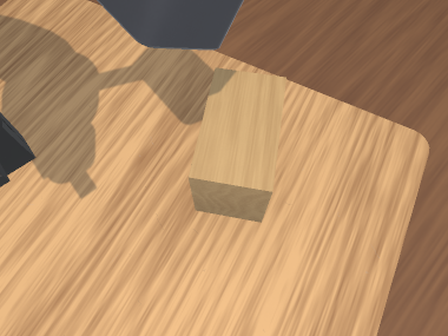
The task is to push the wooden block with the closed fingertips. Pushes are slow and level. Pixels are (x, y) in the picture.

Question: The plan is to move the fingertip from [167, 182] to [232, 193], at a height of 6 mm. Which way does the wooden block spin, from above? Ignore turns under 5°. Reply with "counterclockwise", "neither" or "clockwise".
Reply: counterclockwise
